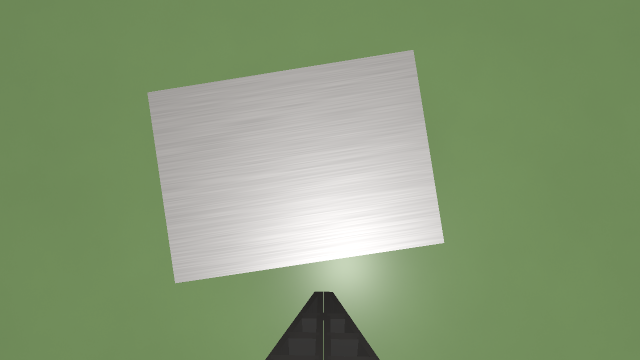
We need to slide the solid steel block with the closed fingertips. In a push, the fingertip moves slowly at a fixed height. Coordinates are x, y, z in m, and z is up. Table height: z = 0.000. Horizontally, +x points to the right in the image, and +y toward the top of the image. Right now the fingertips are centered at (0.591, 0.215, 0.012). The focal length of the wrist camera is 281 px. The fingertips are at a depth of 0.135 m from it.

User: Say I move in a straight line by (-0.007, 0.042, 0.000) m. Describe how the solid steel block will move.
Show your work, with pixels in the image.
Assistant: The push goes from (323, 298) to (308, 210).
In the image, it goes mostly up.
The center of mass is at (301, 170).
The push's line passes through the center of mass.
Pushing up, through the center of mass, slides it with almost no turn.
Answer: It slides along with almost no turn.

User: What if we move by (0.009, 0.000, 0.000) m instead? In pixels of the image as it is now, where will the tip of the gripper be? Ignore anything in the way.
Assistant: (341, 299)

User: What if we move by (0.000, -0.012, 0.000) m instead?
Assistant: (323, 324)

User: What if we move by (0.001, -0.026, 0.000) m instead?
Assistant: (325, 353)

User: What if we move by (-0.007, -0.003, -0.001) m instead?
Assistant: (308, 305)

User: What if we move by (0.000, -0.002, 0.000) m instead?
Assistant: (323, 303)
